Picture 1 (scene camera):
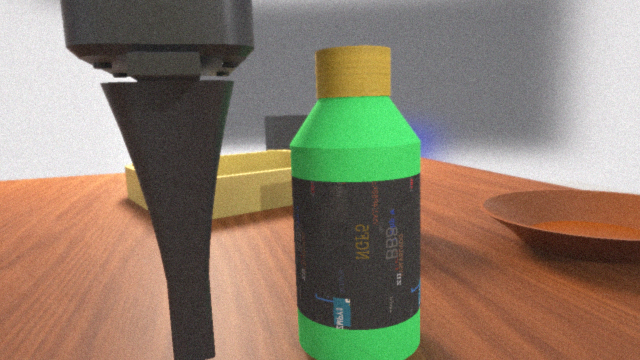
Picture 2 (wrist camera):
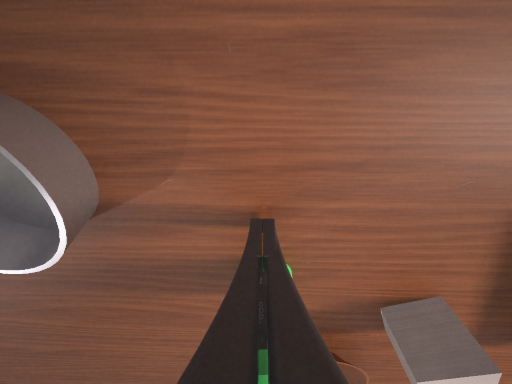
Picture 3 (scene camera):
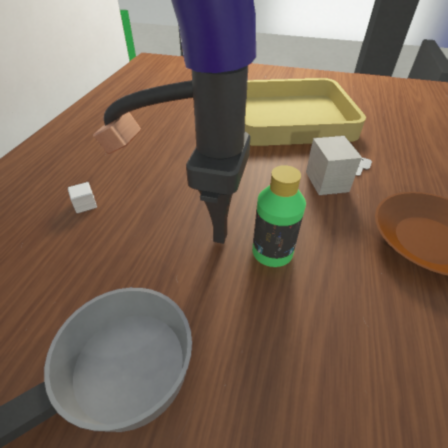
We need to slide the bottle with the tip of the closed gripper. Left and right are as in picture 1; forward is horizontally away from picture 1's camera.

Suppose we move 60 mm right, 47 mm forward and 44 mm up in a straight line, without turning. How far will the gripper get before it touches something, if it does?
About 37 mm
